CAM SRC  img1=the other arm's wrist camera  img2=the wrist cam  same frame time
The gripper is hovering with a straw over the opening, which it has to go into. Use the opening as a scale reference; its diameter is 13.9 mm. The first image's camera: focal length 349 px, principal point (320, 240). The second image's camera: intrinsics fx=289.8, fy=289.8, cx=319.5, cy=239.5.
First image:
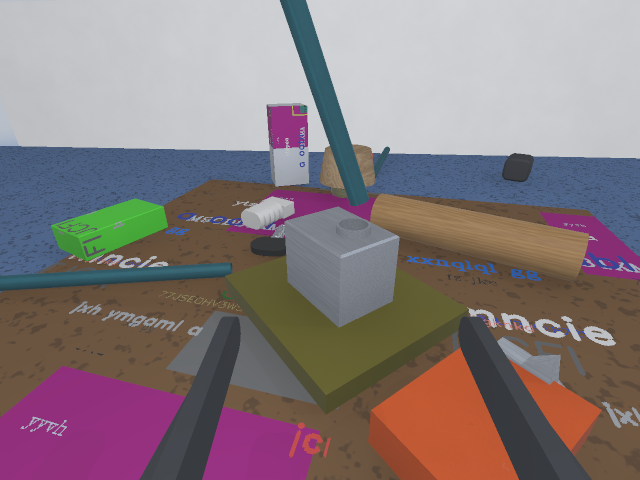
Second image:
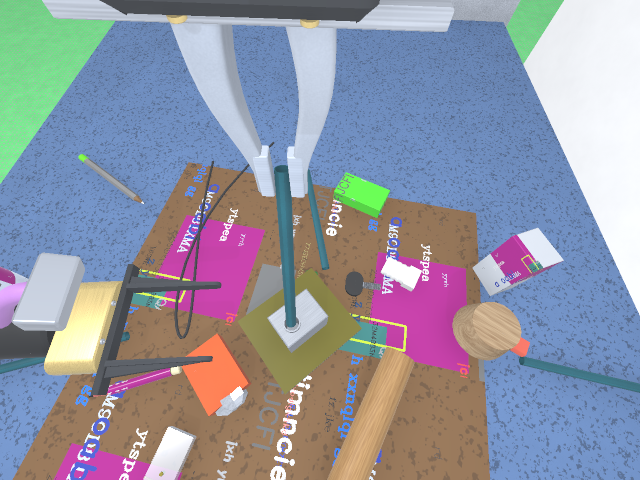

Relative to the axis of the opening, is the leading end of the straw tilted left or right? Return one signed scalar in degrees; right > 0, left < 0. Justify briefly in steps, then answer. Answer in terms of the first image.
Leading end at (359, 201)
50 mm back along its center line: (322, 90)
If it were straight, that would be at (365, 82)
The difference has a component of 42.5 px left
At about 2.5 px/mm, that's 42.5 / 2.5 = 17.0 mm
Its top leans asin(17.0 / 50) = 20° that way, so its leading end points right
Final answer: 20
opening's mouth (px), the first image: (353, 224)
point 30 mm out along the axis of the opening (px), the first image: (356, 161)
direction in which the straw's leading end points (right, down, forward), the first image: [0.34, 0.86, 0.39]
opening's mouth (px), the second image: (291, 322)
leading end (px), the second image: (291, 322)
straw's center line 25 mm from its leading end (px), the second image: (290, 306)
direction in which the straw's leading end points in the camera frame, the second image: [-0.04, 0.74, 0.67]
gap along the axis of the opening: 11.3 mm
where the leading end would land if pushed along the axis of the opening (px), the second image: (292, 325)
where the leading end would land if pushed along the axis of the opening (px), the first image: (358, 223)

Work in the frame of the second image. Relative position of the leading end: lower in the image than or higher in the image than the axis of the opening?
lower
